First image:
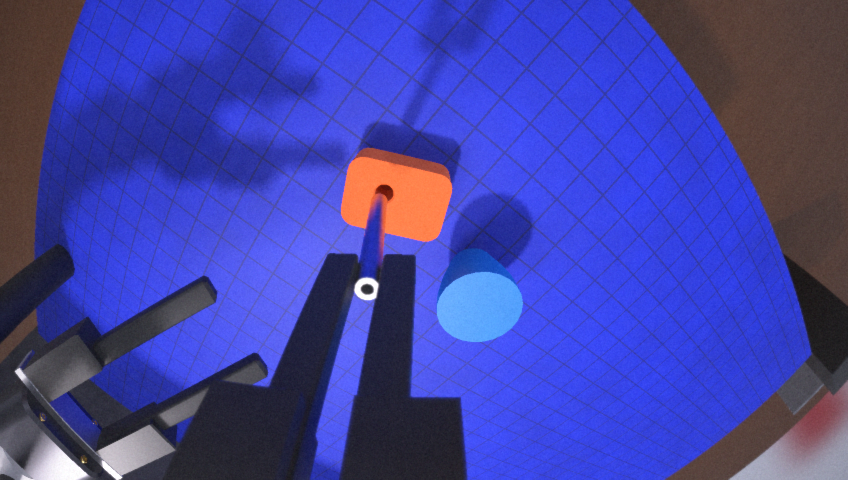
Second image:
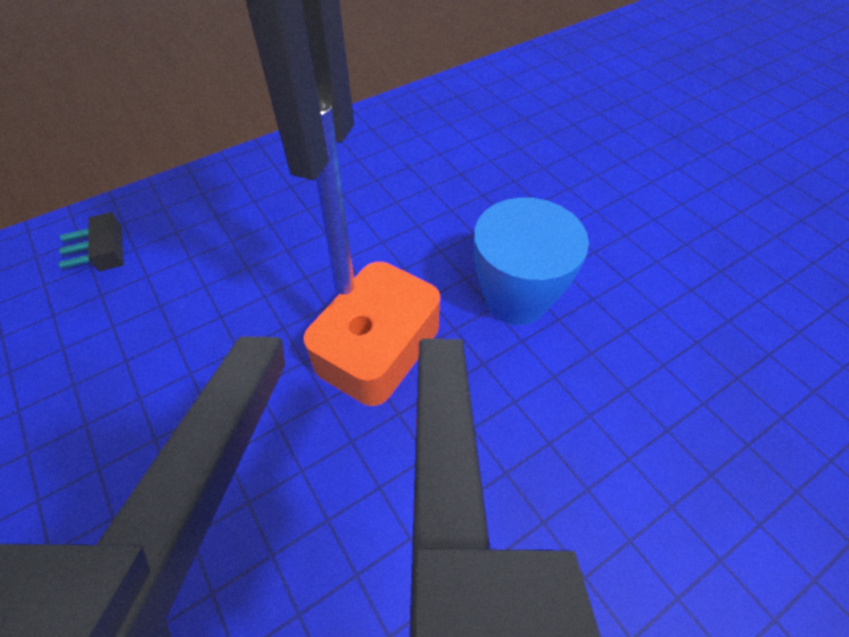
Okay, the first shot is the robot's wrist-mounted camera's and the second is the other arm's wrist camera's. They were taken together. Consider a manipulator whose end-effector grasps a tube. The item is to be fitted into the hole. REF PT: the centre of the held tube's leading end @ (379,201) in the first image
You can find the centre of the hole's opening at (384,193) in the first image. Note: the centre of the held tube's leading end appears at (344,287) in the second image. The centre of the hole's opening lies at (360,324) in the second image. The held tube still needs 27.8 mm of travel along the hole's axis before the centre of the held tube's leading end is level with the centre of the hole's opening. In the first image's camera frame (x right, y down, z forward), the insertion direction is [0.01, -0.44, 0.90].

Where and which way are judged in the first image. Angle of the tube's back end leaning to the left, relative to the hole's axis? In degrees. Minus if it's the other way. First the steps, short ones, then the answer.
Tip at (379,201)
50 mm back along its center line: (373,239)
If it were straight, that would be at (366,240)
The difference has a component of 6.8 px to the right
At about 2.25 px/mm, that's 6.8 / 2.25 = 3.0 mm
Its back end leans asin(3.0 / 50) = 3° that way, so its tip points to the left
=> -3
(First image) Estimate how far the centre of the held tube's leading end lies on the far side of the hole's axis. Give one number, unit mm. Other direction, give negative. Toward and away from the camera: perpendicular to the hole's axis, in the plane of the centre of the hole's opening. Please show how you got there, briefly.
The first image: tip at (379,201), hole at (384,193)
The second image: tip at (344,287), hole at (360,324)
Let g be the gap along the axis, d the offset away from the first image's camera, and s the offset to the right in the first image
s ≈ -1.4 mm
In the first image it looks 5.0 mm out along the axis: 0.34 g + 0.94 d + 0.01 s = 5.0
In the second image it looks 18.3 mm out along the axis: 0.58 g - 0.63 d + 0.52 s = 18.3
Solving: g = 27.7 mm, d = -4.7 mm
=> -4.7
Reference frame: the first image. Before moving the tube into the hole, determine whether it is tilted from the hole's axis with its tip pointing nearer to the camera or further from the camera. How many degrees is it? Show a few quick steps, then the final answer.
Tip at (379,201)
50 mm back along its center line: (373,239)
If it were straight, that would be at (366,240)
The difference has a component of 2.3 px nearer to the camera
At about 2.01 px/mm, that's 2.3 / 2.01 = 1.1 mm
Its back end leans asin(1.1 / 50) = 1° that way, so its tip points further from the camera
=> further, 1°
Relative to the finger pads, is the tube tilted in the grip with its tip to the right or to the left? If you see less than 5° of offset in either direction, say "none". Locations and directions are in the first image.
none
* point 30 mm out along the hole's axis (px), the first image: (378,210)
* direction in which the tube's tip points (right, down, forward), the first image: [-0.06, -0.43, 0.90]
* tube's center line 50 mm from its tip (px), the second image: (332,201)
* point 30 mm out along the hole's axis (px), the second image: (353,287)
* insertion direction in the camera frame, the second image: [0.00, 0.58, 0.81]
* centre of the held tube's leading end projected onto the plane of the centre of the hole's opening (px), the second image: (351,321)
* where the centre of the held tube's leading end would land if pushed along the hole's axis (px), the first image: (384,186)
